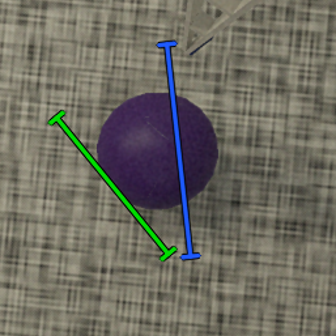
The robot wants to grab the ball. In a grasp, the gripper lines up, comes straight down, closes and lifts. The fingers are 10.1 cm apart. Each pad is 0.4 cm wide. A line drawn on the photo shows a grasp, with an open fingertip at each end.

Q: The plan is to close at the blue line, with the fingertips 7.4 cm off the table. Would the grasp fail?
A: Yes
